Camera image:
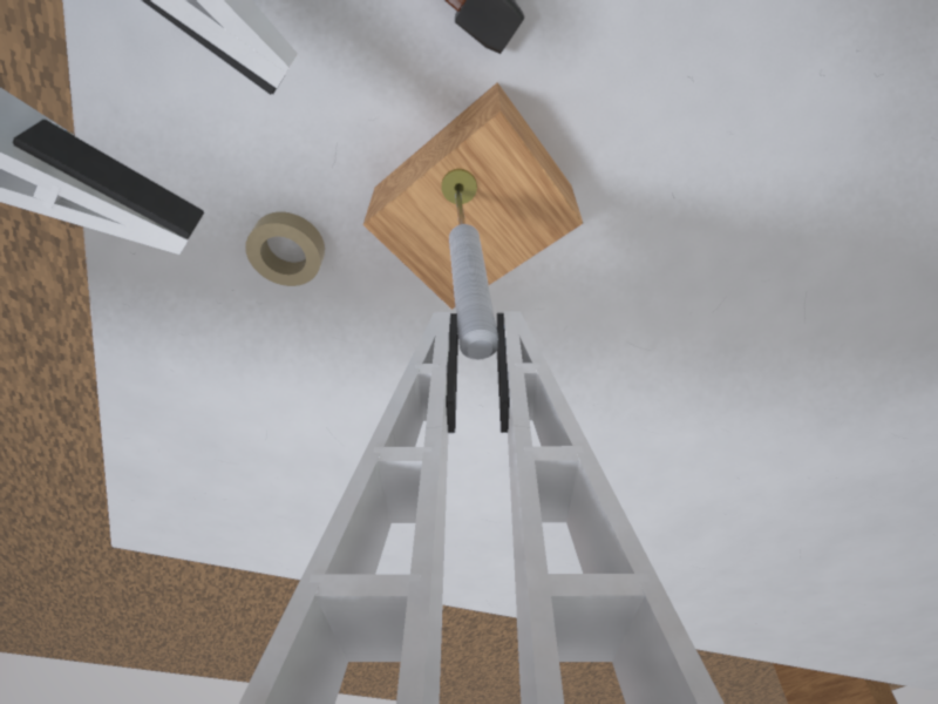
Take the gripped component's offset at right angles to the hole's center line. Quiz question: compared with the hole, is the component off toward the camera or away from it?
Away from it
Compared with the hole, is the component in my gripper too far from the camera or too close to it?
It's too far from the camera.
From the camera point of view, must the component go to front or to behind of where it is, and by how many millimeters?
To front, 1.1 mm
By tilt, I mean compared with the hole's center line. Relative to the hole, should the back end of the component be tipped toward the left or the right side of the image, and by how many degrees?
Toward the left side, 5 degrees
